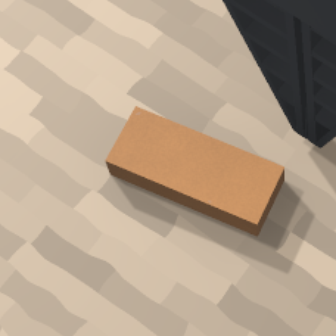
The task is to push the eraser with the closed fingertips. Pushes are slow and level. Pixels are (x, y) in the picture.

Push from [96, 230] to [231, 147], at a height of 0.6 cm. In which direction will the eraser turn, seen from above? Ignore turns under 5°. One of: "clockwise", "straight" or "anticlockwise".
clockwise
